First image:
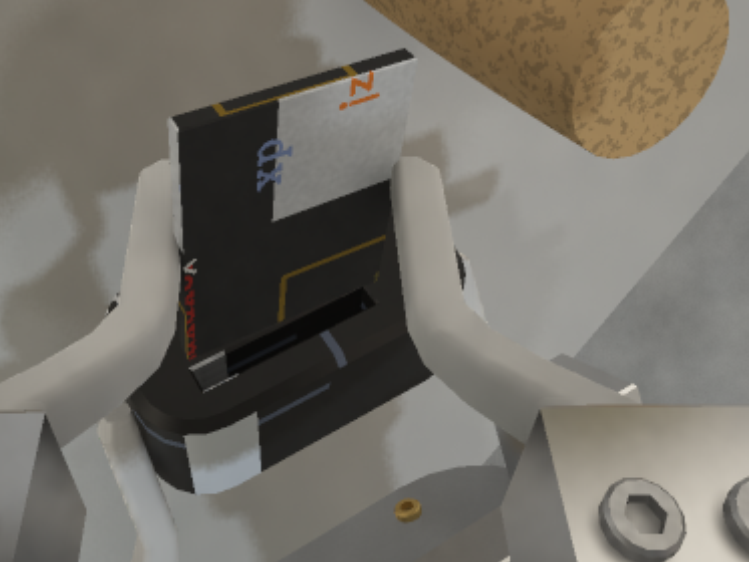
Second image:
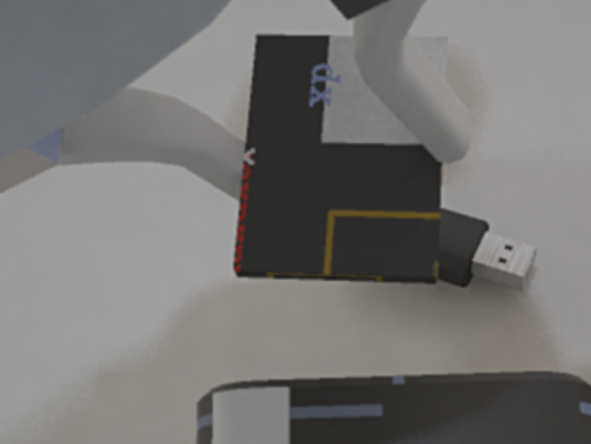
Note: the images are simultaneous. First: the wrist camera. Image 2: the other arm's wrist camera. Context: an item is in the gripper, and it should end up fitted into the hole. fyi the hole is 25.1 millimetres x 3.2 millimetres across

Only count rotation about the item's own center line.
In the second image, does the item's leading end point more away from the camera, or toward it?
Toward

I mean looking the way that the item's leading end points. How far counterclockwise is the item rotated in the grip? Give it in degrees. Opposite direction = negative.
28.7

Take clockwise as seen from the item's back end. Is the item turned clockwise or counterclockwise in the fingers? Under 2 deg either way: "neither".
Counterclockwise
